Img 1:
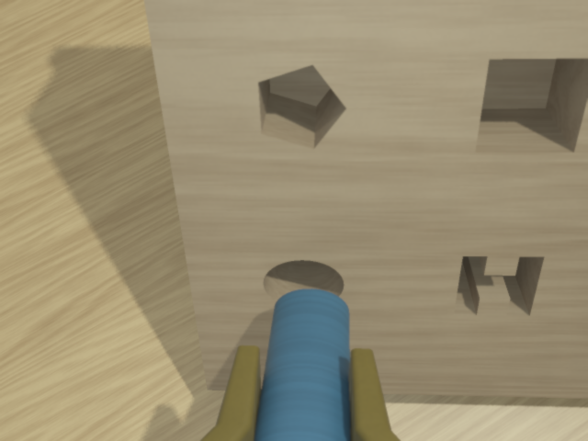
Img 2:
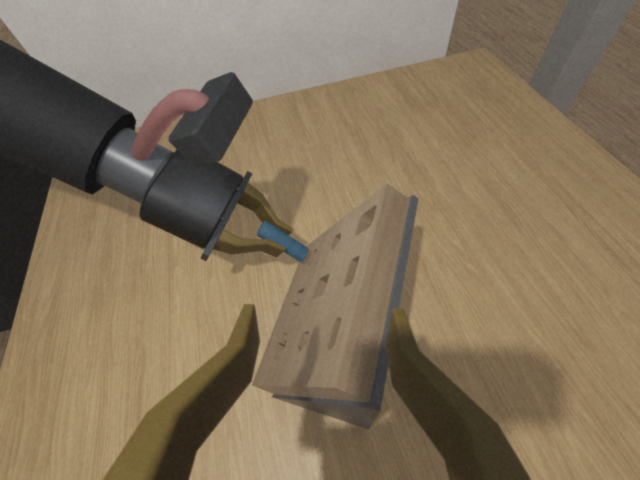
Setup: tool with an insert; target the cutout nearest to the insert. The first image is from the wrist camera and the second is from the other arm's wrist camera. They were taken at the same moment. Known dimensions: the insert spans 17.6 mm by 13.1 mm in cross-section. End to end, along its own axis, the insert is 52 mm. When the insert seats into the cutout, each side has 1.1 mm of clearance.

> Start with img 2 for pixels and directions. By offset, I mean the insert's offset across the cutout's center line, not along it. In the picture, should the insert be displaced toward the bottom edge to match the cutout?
No

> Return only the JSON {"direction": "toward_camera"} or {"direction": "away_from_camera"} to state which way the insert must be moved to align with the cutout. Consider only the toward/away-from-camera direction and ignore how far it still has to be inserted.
{"direction": "away_from_camera"}

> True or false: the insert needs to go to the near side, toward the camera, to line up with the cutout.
False

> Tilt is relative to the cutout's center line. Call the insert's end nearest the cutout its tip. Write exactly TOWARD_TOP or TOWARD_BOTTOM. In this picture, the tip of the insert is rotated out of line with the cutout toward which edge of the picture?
TOWARD_BOTTOM

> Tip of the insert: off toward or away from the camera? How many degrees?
Away, 4°

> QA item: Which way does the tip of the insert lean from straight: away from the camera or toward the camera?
The tip leans 4° away from the camera.

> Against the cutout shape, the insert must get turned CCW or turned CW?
CCW
